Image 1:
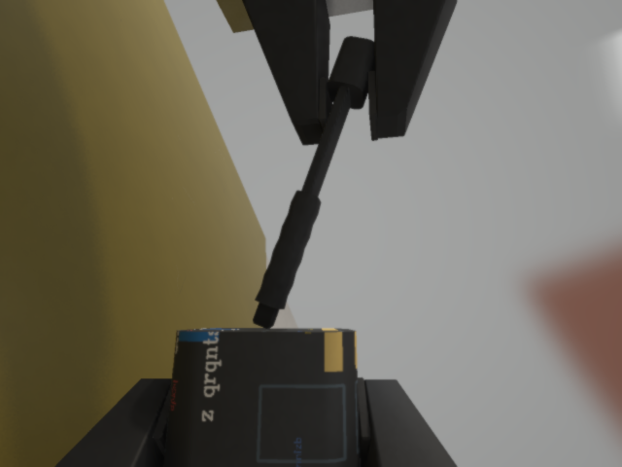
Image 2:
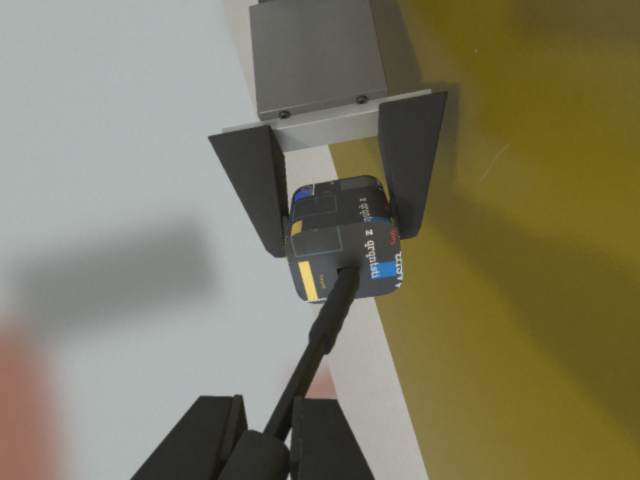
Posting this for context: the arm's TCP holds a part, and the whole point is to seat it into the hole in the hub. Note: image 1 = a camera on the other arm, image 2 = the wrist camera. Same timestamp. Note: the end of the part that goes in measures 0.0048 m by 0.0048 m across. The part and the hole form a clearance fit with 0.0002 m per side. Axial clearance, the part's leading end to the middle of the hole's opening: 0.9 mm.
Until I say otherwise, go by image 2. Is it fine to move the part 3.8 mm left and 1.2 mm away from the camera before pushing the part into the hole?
Not yet. Swing the part's rear end 20° right and 5° away from the camera, pivoting on its tip. Twist it 9° counterclockwise, as seen from its rear end. Then make that move, and guide it straight in.
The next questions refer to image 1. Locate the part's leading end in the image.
x=262, y=325
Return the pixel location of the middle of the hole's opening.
x=276, y=329
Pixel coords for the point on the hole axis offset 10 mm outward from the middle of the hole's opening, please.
x=277, y=292
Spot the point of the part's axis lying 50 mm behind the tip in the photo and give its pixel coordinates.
x=322, y=158
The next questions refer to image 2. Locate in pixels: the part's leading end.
x=354, y=271
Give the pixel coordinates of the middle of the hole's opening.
x=344, y=272
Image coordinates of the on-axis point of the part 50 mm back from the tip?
x=303, y=375
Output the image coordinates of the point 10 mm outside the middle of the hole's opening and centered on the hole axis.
x=345, y=290
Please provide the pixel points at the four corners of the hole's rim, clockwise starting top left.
x=336, y=268, x=350, y=266, x=351, y=277, x=338, y=279
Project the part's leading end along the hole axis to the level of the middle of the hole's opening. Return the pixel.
x=353, y=269
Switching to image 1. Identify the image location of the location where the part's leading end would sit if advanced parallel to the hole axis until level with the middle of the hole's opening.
x=262, y=329
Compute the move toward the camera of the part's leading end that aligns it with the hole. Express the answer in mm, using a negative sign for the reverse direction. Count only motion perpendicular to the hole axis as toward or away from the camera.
-0.5
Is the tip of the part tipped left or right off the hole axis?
left
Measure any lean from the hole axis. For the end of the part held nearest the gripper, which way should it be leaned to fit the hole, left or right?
left
